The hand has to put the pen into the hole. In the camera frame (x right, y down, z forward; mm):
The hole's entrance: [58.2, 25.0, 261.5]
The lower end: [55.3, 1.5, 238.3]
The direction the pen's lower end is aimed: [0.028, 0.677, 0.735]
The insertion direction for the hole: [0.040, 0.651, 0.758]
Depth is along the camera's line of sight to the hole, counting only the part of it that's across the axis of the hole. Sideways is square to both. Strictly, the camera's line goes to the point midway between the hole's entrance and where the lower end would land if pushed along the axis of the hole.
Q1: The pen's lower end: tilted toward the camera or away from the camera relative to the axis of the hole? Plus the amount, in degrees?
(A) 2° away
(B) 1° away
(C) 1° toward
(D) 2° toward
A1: D
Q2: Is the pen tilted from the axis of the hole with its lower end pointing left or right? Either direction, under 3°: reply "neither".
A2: neither
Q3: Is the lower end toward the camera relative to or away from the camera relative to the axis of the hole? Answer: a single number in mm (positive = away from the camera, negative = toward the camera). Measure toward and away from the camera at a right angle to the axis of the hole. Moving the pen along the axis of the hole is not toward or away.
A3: 2.1
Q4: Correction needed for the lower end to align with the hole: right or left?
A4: right
